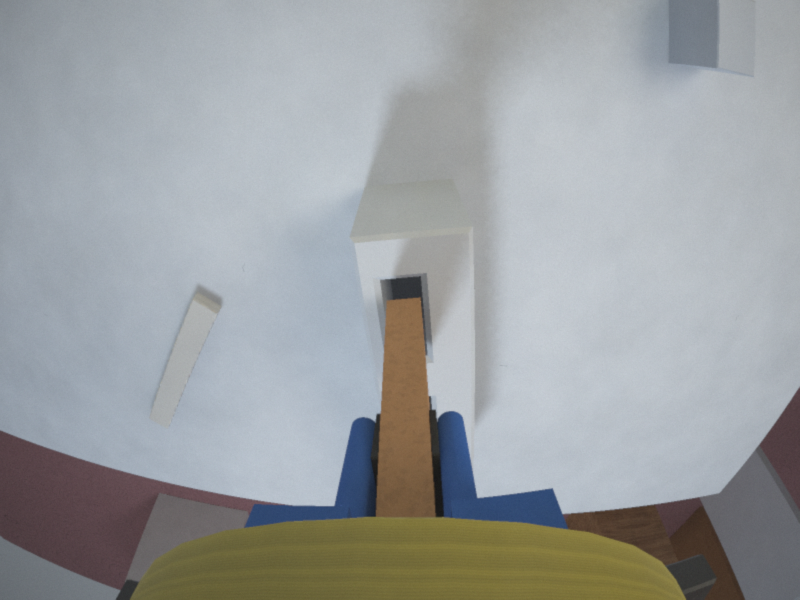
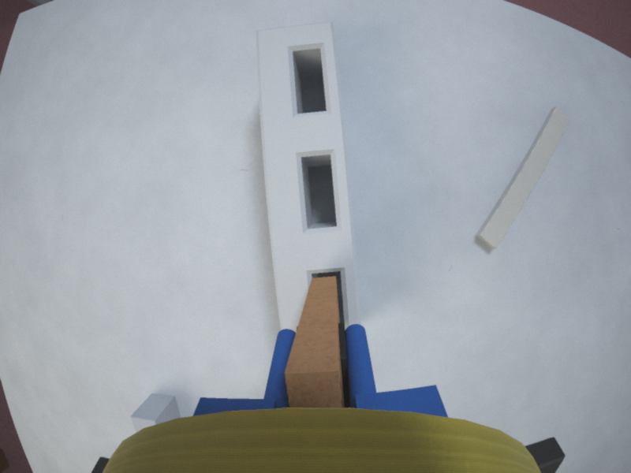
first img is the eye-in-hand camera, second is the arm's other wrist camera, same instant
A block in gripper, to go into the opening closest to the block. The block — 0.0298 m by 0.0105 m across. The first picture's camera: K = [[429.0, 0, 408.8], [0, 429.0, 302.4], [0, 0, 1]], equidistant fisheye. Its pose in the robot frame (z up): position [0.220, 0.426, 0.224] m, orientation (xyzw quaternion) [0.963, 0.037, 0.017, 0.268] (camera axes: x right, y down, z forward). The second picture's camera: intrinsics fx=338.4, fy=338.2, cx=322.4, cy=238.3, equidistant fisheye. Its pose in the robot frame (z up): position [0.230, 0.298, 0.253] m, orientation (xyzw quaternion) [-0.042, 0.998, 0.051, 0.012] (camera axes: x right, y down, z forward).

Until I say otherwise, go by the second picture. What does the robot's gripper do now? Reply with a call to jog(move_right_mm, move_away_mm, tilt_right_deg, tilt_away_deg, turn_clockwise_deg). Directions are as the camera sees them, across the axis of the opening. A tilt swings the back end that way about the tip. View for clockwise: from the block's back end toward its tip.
jog(0.9, 1.1, 0, 0, 0)
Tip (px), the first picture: (408, 337)
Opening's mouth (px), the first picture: (405, 323)
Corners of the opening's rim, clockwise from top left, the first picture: (379, 282), (421, 278), (427, 358), (391, 361)
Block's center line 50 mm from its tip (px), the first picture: (410, 459)
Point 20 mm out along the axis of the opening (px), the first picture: (405, 359)
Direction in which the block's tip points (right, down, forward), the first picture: [-0.01, -0.52, 0.86]
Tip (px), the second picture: (326, 309)
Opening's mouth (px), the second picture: (328, 307)
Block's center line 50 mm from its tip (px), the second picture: (323, 359)
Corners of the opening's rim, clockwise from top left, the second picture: (311, 274), (340, 272), (345, 338), (317, 341)
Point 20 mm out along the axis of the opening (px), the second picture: (328, 322)
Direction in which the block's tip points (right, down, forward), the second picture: [0.03, -0.10, 0.99]
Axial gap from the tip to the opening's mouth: 7.0 mm
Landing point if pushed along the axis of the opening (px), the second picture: (327, 305)
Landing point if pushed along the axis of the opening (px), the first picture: (407, 325)

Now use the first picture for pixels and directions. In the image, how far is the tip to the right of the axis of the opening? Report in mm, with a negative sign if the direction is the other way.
0.9

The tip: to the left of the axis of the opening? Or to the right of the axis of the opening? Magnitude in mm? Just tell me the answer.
Right, 0.9 mm
